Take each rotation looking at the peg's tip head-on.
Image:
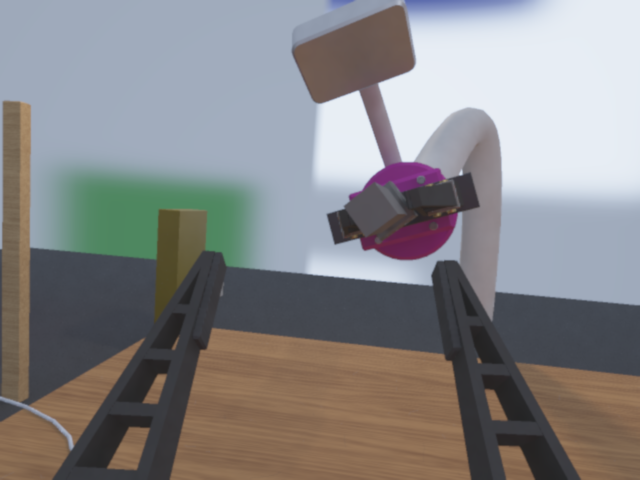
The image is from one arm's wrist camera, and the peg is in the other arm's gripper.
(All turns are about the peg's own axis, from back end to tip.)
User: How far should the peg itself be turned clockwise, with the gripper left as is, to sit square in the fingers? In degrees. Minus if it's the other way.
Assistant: 21

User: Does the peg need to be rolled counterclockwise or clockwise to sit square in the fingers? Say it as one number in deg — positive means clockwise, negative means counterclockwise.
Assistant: 21
